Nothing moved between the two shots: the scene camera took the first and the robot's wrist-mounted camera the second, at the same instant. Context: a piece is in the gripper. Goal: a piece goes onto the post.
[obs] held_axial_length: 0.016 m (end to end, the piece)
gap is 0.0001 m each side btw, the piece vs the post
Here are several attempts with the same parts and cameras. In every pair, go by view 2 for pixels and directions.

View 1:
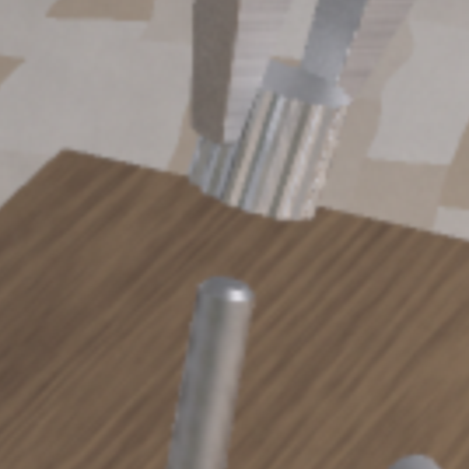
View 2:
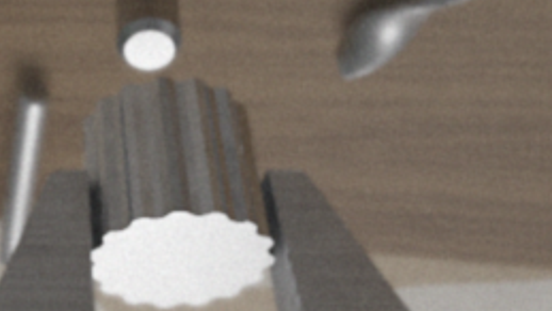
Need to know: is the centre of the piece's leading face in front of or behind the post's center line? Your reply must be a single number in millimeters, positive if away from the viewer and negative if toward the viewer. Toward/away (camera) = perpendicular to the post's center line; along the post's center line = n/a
0.6
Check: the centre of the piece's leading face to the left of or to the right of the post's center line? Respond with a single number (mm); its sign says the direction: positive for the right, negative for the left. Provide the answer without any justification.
1.2

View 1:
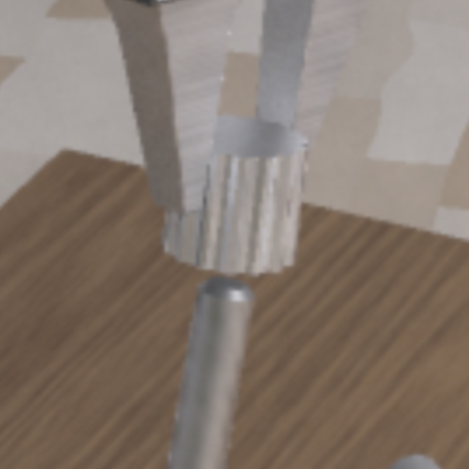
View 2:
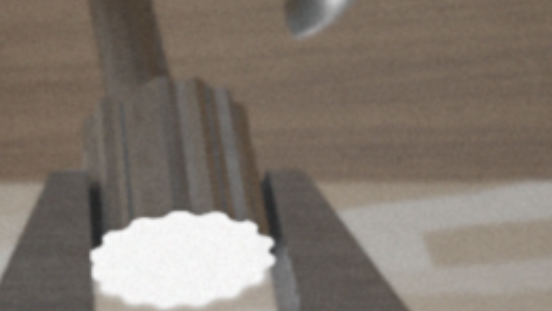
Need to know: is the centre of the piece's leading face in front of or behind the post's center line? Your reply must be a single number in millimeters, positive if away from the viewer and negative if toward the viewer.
-1.3
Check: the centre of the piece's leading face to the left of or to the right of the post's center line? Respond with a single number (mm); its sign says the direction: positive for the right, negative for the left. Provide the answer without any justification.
1.8
